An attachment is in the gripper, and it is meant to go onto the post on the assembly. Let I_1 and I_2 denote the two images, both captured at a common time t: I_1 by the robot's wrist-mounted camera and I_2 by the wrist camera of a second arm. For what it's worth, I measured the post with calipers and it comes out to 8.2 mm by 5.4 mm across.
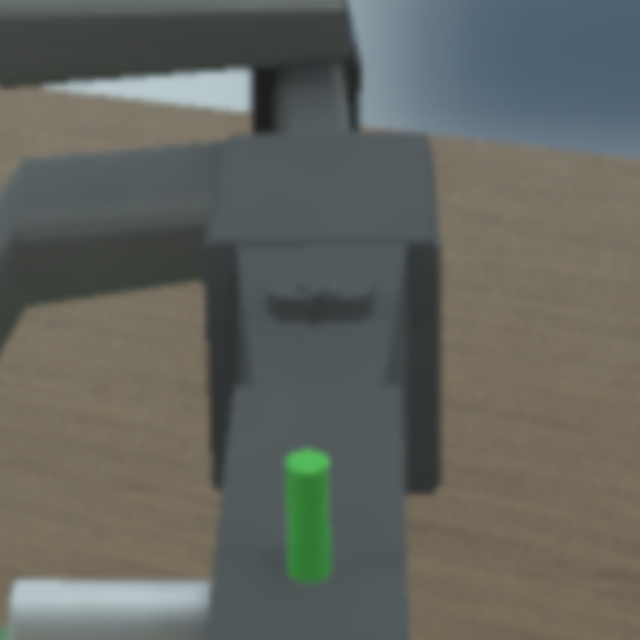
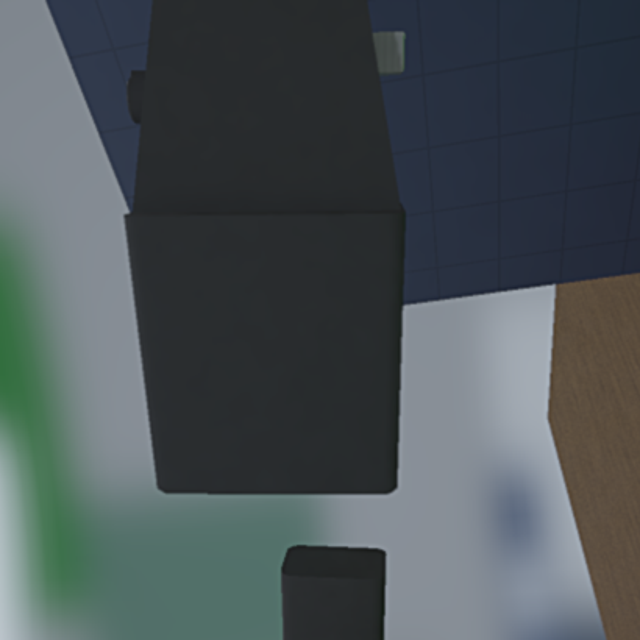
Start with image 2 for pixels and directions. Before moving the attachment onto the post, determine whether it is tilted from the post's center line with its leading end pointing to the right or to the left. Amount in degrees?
right, 1°
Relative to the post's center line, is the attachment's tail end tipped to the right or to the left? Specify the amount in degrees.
left, 1°
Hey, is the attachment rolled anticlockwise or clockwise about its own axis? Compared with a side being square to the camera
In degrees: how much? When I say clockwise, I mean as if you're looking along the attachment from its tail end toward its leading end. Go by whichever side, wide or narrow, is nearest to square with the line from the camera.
clockwise, 6°
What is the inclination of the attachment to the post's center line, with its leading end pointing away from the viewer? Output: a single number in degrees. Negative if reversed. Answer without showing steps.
4
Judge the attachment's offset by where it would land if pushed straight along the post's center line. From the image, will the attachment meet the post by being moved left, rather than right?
No
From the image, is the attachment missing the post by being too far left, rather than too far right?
Yes
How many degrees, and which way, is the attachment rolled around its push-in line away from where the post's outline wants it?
3° counterclockwise.
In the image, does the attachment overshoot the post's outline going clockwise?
No.
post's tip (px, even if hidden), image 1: (325, 246)
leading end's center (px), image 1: (328, 248)
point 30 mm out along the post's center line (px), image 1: (352, 456)
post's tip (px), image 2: (334, 561)
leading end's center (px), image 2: (284, 456)
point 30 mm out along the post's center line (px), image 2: (333, 149)
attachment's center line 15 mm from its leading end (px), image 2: (275, 249)
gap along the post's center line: 8.9 mm
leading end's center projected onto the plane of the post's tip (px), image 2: (287, 561)
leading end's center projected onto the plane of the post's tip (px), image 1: (321, 197)
